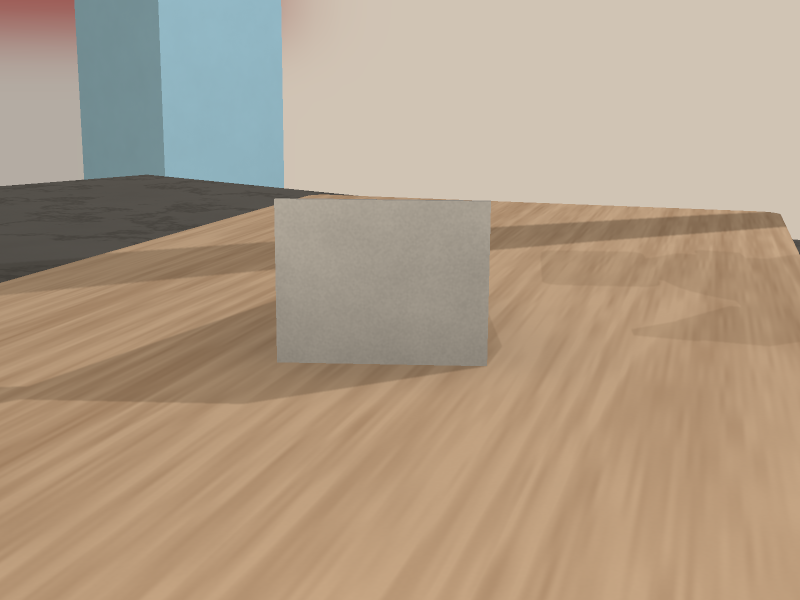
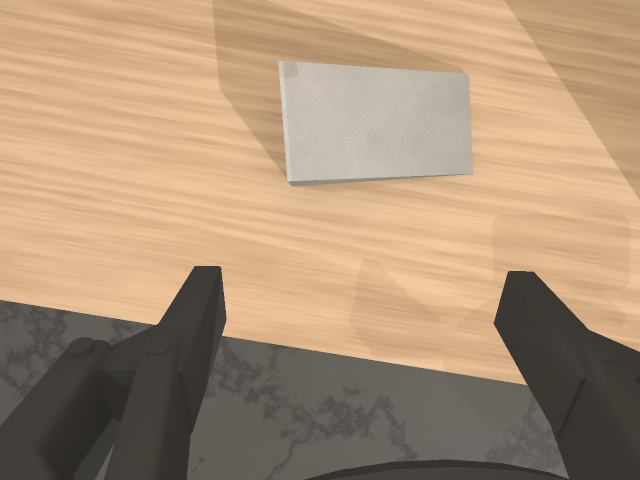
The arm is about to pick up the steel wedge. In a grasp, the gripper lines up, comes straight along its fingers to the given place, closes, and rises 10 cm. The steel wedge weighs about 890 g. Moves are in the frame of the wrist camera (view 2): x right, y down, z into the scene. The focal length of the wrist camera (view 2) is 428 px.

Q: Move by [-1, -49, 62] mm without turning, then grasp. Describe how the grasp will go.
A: The fingers miss it, and close on air.

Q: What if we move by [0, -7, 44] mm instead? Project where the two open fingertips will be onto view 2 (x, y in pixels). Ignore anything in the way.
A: [249, 262] and [452, 265]

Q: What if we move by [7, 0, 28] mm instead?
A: [262, 284] and [486, 287]

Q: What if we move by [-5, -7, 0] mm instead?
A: [204, 269] and [481, 274]
